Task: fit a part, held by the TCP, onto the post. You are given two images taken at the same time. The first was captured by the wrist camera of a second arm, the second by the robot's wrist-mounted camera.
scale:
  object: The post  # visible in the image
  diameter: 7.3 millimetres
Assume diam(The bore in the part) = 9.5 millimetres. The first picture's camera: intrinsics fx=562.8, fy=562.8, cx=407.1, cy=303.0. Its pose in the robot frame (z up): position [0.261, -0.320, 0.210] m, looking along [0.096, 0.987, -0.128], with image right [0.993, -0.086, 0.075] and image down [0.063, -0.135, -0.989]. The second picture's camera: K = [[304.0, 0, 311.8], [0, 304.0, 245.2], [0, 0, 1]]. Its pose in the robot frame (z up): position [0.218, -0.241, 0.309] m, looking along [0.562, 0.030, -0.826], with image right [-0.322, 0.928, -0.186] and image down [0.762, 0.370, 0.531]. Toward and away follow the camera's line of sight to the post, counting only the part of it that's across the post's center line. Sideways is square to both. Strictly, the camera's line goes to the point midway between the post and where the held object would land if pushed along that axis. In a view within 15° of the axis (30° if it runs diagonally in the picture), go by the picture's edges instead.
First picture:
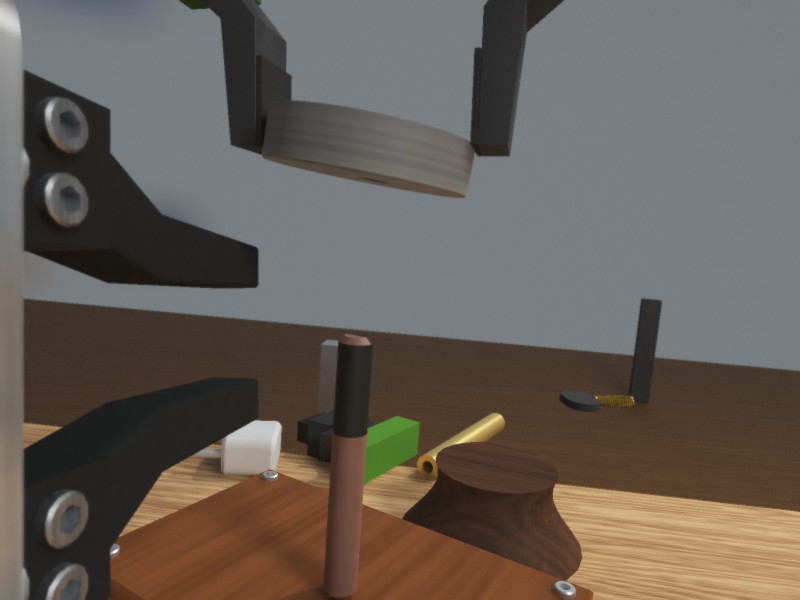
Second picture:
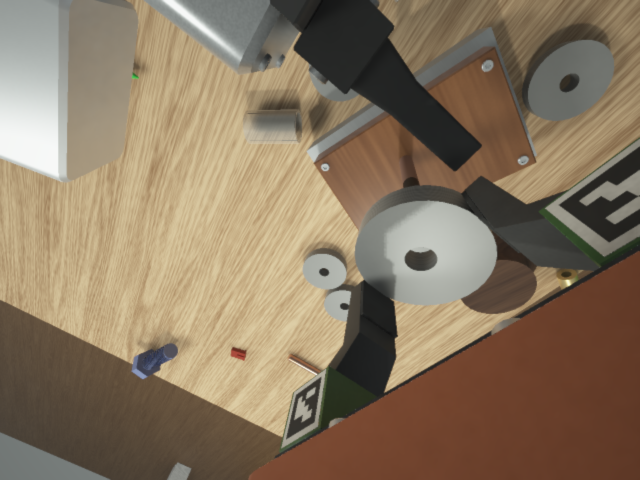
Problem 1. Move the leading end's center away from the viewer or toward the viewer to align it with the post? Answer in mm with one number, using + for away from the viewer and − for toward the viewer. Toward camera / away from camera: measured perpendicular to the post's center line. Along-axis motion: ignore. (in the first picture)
+1.6
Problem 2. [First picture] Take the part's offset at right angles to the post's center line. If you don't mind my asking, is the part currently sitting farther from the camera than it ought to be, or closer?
closer
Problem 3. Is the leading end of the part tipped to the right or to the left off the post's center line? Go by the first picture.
left
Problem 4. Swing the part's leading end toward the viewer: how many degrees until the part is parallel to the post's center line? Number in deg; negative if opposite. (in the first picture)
+2
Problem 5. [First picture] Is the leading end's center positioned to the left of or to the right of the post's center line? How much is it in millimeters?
0.2 mm left
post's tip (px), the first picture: [356, 335]
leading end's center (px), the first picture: [365, 178]
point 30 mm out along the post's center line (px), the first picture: [365, 188]
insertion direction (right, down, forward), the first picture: [-0.08, 0.99, 0.13]
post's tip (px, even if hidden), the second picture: [415, 202]
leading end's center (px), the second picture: [420, 240]
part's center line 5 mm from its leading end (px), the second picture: [420, 250]
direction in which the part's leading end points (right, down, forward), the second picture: [0.26, -0.60, 0.76]
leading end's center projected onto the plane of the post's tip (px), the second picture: [411, 201]
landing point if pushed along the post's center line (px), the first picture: [355, 337]
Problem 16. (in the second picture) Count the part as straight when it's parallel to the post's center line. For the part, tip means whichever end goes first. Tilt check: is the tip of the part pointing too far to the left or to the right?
right
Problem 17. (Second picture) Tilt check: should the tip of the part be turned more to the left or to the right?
left
